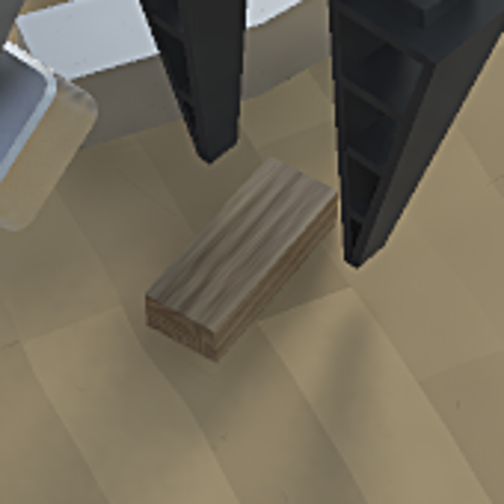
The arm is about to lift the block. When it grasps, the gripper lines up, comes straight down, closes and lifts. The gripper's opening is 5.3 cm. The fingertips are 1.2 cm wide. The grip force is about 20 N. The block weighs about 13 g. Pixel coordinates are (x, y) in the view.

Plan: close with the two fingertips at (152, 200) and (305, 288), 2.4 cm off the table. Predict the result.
The fingers miss it, and close on air.
